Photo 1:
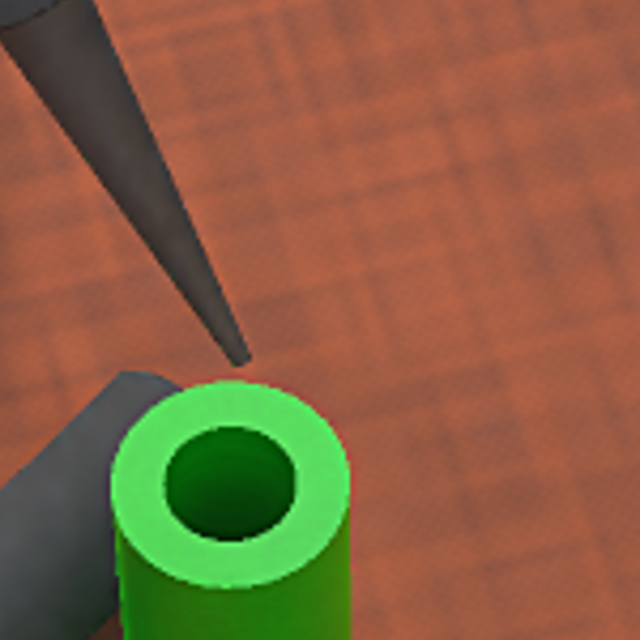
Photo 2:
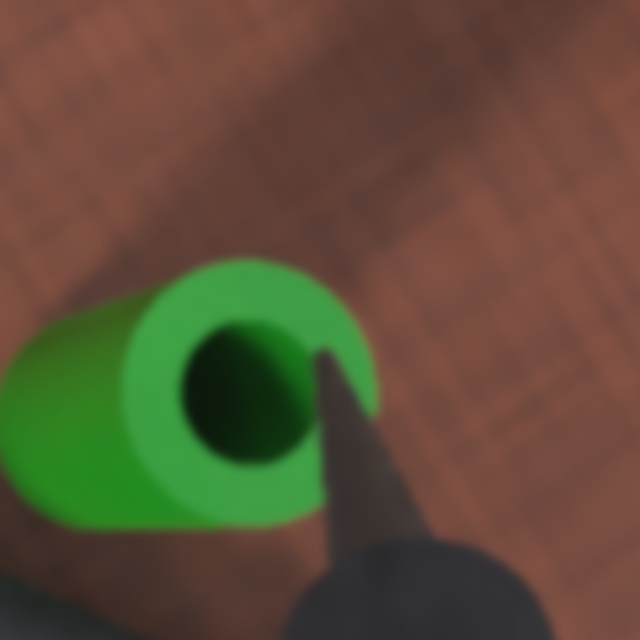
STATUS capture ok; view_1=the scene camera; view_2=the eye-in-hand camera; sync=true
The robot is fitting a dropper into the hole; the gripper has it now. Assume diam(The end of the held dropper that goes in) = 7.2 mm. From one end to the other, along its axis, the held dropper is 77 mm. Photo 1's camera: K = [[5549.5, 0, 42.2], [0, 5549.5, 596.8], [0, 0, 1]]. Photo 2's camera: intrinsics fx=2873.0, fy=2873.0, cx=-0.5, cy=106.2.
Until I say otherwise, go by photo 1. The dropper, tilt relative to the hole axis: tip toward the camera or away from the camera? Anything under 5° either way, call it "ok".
toward
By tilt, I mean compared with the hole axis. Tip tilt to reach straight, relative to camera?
19° away from the camera.
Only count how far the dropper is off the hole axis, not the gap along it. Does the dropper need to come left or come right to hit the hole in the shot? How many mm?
Left, 1.2 mm
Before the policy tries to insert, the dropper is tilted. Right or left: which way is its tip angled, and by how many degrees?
Right, 22 degrees
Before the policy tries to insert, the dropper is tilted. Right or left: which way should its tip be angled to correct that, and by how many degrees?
Left, 22 degrees
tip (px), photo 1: x=241, y=359
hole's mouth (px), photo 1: x=230, y=483
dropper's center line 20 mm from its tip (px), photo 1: x=117, y=142
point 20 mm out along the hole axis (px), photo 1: x=222, y=331
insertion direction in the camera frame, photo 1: [0.06, 0.49, 0.87]
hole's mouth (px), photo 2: x=250, y=392
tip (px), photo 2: x=324, y=358
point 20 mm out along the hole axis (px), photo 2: x=349, y=374
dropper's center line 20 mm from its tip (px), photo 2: x=370, y=512
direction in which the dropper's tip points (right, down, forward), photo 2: [-0.01, -0.31, 0.95]
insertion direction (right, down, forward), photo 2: [-0.20, 0.15, 0.97]
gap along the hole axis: 1.64 cm
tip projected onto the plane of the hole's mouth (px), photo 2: x=245, y=374
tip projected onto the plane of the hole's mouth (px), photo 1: x=247, y=483
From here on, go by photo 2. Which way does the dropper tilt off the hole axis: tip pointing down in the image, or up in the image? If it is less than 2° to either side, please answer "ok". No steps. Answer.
up
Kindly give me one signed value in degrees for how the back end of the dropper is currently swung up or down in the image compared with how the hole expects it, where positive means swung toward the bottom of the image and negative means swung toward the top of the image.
+24°
